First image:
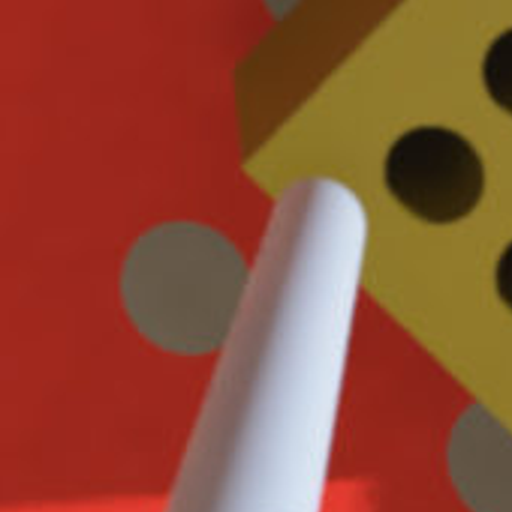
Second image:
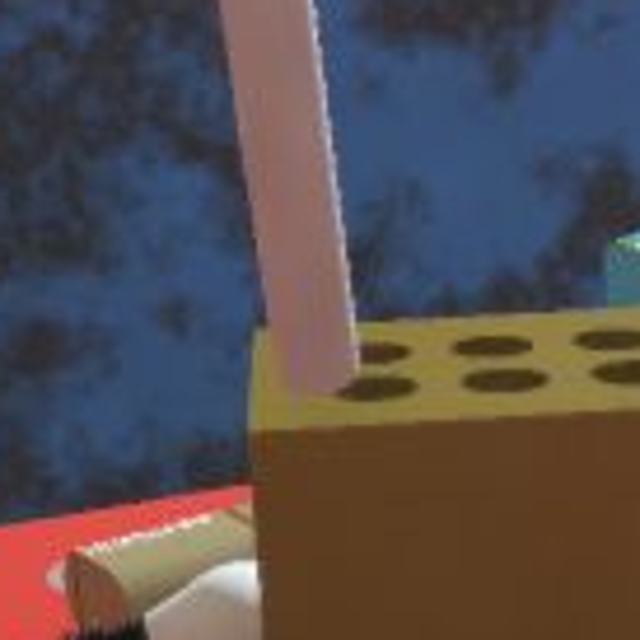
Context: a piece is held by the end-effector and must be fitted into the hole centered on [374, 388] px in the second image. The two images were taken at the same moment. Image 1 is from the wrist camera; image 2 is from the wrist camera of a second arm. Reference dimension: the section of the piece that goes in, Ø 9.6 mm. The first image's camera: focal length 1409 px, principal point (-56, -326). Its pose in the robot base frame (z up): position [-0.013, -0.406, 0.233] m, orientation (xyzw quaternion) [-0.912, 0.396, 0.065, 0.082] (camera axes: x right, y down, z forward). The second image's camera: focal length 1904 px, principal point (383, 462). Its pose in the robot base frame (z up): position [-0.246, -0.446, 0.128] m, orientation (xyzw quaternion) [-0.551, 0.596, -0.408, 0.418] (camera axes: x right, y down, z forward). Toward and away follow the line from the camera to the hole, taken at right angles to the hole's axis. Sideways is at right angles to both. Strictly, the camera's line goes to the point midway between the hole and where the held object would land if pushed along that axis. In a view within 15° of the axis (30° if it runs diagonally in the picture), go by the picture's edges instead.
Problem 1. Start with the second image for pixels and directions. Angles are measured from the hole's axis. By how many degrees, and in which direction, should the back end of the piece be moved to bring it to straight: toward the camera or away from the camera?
9°, away from the camera
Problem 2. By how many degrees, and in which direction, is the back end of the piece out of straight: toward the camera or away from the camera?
9°, toward the camera
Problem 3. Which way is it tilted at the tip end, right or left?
right
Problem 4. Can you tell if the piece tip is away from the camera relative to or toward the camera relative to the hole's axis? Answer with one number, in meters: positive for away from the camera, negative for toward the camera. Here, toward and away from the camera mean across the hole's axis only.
-0.0119
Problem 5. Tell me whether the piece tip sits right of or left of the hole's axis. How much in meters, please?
Left, 0.0063 m
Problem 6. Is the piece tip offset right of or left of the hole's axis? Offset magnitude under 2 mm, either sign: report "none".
Left
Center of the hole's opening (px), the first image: (434, 174)
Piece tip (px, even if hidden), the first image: (319, 218)
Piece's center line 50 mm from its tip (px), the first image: (261, 440)
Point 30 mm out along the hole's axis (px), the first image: (486, 257)
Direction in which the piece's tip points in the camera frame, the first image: [0.34, 0.03, 0.94]
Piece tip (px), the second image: (319, 378)
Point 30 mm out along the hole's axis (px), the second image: (361, 139)
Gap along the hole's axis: 0.0050 m
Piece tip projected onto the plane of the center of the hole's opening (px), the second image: (322, 420)
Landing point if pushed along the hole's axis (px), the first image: (316, 206)
